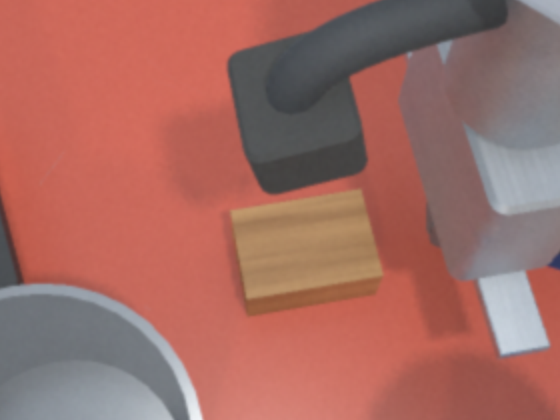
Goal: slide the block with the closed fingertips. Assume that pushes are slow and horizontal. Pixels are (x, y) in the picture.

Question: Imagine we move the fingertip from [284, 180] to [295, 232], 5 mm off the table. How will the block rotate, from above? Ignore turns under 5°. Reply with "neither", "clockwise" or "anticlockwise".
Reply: neither
